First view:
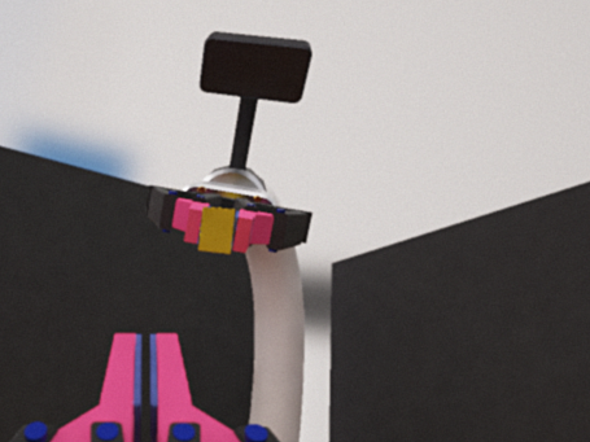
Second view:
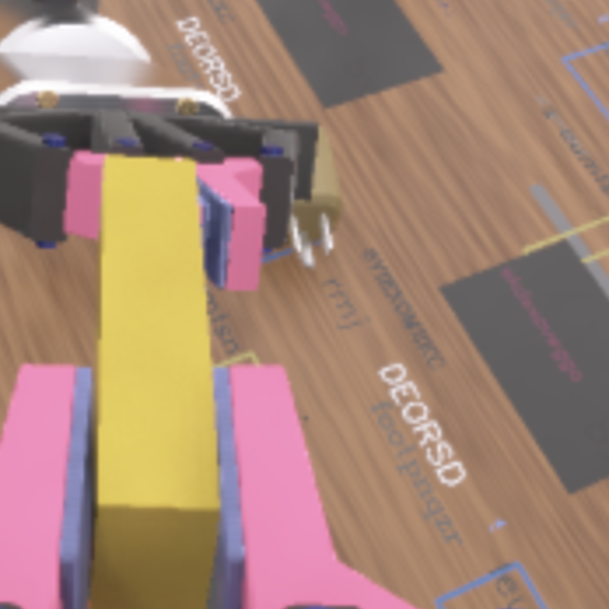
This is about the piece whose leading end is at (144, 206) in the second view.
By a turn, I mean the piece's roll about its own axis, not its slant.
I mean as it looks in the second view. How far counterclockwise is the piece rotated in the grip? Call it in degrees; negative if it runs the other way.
-4
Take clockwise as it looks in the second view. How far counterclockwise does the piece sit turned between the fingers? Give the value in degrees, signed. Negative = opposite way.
-4
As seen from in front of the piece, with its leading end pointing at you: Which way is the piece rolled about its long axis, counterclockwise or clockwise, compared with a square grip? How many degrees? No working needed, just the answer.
4 degrees counterclockwise
